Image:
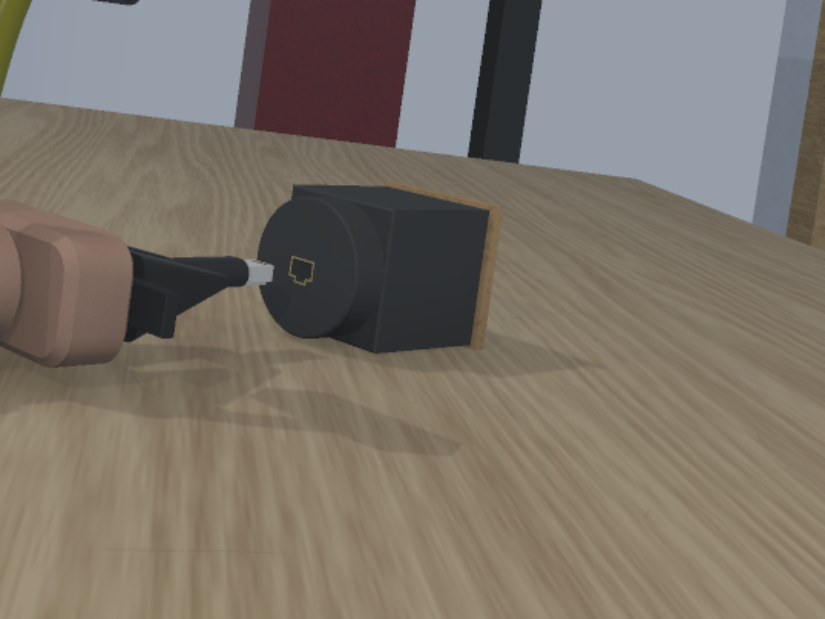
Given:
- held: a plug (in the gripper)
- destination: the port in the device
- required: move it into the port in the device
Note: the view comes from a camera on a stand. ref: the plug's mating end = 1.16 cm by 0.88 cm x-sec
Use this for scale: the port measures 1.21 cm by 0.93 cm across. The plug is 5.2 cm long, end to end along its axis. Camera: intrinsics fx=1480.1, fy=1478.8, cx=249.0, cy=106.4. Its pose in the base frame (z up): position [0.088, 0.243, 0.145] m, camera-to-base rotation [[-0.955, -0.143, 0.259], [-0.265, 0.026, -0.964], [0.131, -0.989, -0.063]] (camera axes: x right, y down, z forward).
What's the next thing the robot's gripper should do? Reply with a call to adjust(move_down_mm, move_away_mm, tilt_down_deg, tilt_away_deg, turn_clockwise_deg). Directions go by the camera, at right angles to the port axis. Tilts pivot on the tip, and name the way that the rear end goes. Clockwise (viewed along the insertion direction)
adjust(-0.1, 0.0, 0, 0, 0)

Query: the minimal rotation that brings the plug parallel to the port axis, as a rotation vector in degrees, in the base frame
[0, 0, 0]

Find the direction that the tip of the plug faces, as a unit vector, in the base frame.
[-0.52, -0.85, 0.00]

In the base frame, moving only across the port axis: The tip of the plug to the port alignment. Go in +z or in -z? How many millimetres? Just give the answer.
0.1 mm +z

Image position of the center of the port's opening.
[301, 268]

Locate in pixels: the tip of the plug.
[263, 270]

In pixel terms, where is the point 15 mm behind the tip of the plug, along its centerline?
[236, 271]

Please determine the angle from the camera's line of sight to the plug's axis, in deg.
46

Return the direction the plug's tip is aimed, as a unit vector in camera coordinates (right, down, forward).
[0.73, 0.05, 0.68]

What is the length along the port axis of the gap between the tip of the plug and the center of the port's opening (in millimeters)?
22.3

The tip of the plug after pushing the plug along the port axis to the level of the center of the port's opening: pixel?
[301, 269]

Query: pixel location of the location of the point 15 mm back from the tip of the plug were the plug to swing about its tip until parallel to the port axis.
[236, 271]
